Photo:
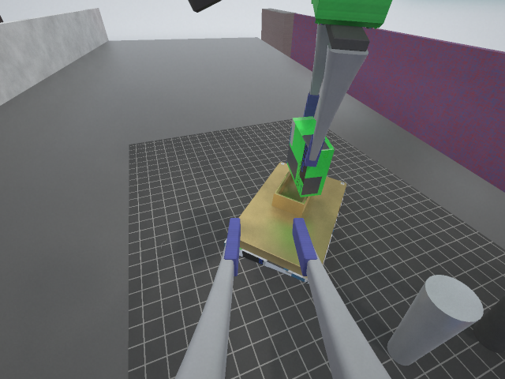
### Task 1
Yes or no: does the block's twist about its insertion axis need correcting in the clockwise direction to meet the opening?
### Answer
Yes

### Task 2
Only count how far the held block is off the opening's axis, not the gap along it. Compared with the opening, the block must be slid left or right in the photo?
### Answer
Left

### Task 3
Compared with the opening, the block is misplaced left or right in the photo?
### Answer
Right

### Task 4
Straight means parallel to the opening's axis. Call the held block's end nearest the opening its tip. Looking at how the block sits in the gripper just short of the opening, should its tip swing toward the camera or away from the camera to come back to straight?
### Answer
Its tip should swing 7° toward the camera.

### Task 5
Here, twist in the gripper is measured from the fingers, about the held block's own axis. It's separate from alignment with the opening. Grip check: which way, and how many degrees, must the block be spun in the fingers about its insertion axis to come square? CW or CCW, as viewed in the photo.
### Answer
CW 15°

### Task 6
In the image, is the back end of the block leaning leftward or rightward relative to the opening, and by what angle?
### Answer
Leftward, 2°
